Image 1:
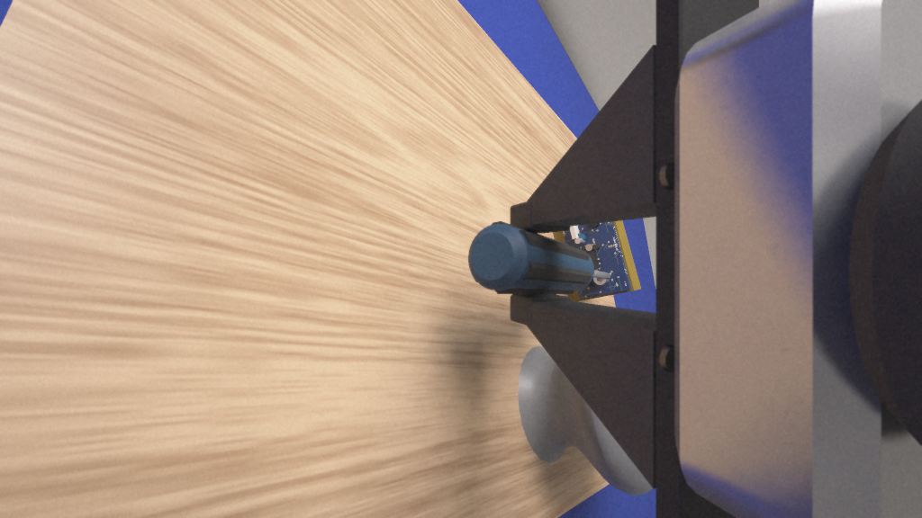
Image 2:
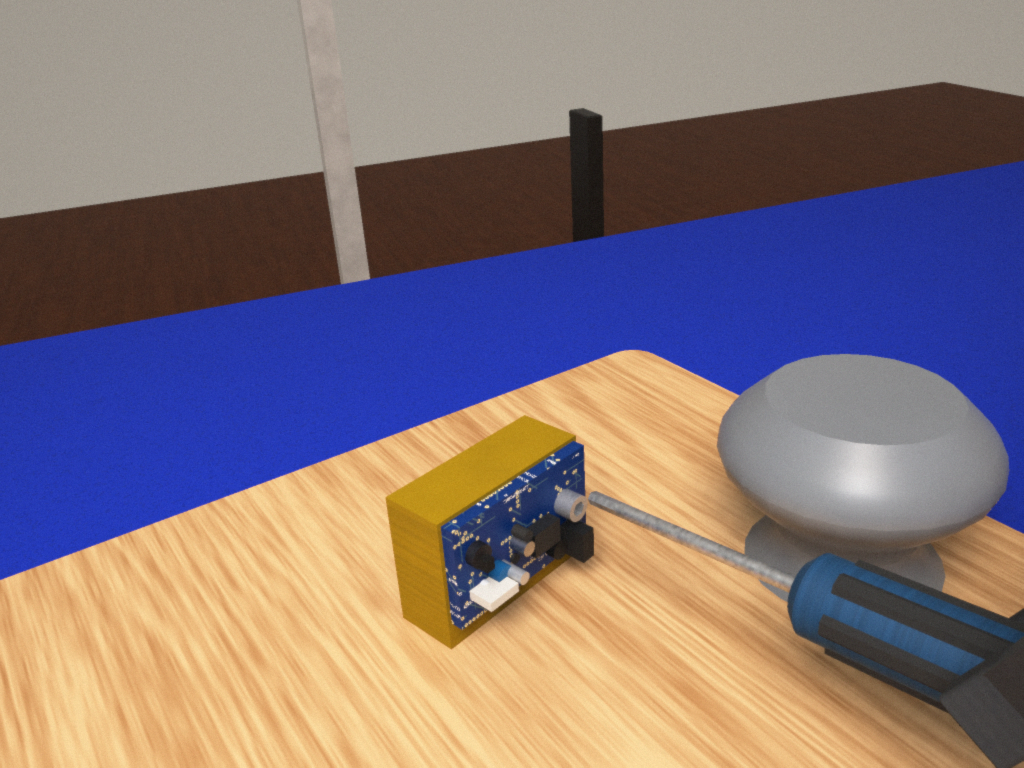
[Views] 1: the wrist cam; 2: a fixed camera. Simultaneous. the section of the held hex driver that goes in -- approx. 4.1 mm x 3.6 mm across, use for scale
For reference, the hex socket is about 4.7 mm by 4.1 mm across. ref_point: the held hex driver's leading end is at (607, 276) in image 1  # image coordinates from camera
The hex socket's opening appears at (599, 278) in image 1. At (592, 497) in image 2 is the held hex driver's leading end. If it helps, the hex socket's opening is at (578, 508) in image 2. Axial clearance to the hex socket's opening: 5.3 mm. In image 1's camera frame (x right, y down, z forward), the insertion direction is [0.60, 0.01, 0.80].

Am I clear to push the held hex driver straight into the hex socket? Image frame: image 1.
Not yet. Tilt the held hex driver's back end 4° toward the bottom of the picture and 3° to the far side, pivoting on its leading end. Roll it 14° counterclockwise, as seen from its back end. Shift the held hex driver 1.0 mm toward the bottom of the picture and 6.4 mm to the far side. Then slide it straight in.
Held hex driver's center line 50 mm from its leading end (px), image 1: (583, 272)
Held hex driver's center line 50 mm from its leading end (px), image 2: (744, 563)
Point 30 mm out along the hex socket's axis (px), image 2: (665, 549)
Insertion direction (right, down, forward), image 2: [-0.73, -0.28, 0.62]
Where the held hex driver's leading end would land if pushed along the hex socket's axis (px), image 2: (577, 490)
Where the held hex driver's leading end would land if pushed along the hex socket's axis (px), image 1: (610, 275)
